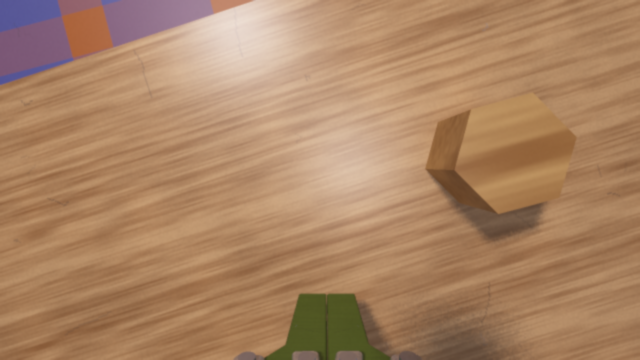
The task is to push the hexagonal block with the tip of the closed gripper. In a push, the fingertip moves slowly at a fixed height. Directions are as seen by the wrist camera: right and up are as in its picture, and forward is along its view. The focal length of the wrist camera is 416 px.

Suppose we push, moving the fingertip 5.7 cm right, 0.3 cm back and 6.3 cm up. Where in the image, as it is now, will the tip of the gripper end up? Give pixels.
[493, 138]

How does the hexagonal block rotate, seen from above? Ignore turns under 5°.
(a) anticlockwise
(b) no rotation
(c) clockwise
c

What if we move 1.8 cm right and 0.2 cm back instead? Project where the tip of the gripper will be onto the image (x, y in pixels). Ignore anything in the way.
[380, 320]
